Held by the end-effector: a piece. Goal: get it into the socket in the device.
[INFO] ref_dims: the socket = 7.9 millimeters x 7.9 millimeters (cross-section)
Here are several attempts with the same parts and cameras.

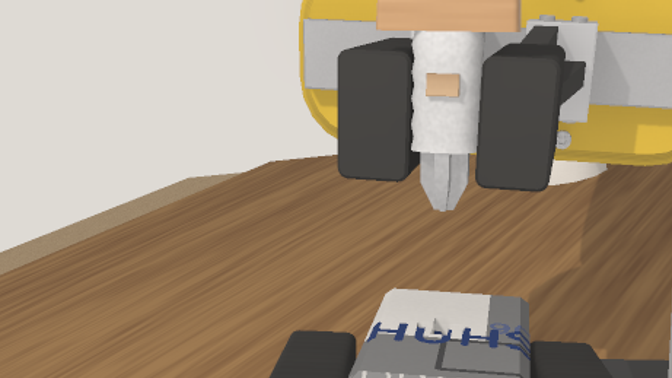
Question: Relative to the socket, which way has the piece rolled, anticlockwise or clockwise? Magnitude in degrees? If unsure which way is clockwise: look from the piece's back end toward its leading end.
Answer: 4° clockwise
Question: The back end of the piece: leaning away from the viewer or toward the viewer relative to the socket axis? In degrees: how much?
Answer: 2° away
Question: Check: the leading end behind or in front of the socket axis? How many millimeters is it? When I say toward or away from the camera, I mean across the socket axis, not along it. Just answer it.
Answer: 4 mm behind
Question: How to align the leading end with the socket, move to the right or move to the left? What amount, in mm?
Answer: 0 mm
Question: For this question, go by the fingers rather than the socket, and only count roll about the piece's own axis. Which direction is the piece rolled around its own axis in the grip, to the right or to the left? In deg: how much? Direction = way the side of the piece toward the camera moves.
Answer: 0°
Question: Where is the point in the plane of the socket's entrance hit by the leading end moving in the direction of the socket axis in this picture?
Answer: (438, 317)

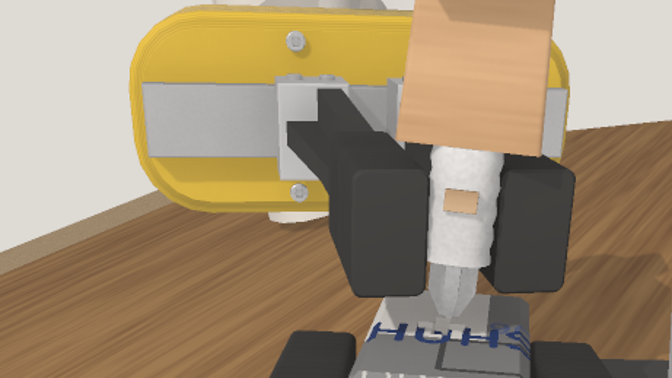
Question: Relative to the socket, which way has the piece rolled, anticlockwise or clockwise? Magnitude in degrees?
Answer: 0°
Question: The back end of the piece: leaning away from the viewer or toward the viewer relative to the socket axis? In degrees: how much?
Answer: 0°
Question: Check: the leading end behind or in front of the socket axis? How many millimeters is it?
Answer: 5 mm in front
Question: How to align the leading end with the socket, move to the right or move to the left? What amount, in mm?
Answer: 1 mm left
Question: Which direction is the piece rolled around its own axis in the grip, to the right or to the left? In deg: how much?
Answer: 17° left
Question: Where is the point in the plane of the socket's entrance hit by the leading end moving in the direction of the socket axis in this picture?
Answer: (447, 336)

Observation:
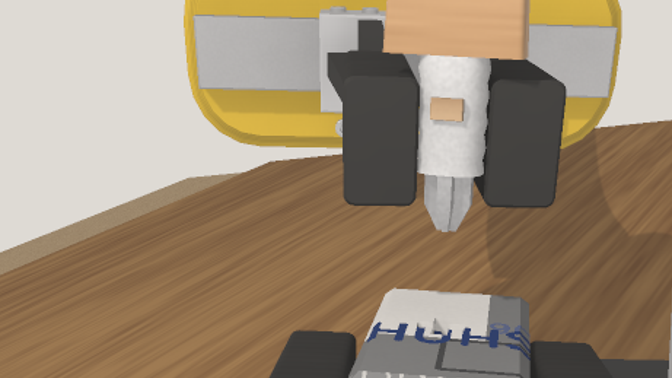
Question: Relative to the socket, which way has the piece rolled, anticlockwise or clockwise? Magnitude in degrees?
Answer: 7° clockwise
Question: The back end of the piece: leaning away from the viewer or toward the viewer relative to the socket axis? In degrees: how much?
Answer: 0°
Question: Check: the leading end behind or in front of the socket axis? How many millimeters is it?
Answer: 3 mm behind
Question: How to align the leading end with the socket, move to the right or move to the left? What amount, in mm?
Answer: 0 mm
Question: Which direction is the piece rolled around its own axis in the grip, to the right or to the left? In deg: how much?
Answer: 18° left
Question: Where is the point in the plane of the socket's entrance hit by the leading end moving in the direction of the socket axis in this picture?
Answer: (442, 318)

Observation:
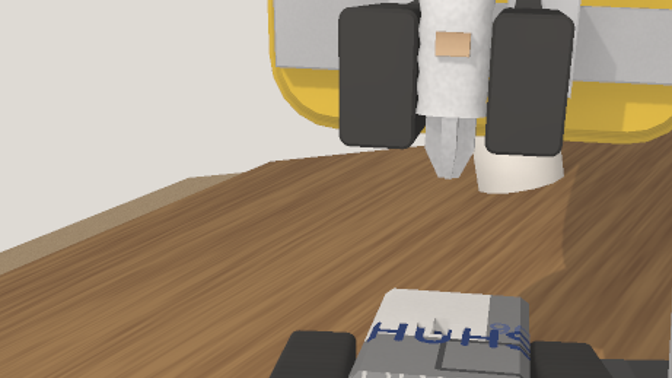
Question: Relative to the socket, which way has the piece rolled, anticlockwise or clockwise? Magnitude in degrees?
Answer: 0°
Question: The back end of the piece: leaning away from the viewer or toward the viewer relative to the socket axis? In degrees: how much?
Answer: 0°
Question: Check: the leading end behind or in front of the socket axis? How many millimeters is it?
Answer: 0 mm
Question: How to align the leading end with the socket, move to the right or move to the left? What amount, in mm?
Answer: 0 mm
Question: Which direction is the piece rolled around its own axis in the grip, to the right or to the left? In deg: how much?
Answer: 0°
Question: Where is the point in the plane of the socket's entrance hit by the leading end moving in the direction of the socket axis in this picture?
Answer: (440, 325)

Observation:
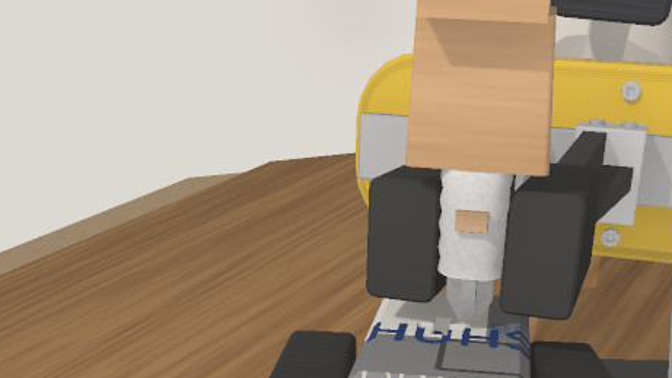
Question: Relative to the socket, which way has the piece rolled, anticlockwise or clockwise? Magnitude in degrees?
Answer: 2° clockwise
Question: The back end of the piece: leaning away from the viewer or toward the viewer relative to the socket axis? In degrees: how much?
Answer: 9° toward
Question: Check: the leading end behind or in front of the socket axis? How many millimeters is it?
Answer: 0 mm
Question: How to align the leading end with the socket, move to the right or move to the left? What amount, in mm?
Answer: 4 mm left
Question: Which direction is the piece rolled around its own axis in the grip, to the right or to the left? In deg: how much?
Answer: 6° right
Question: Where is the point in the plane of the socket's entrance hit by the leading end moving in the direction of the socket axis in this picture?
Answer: (468, 326)
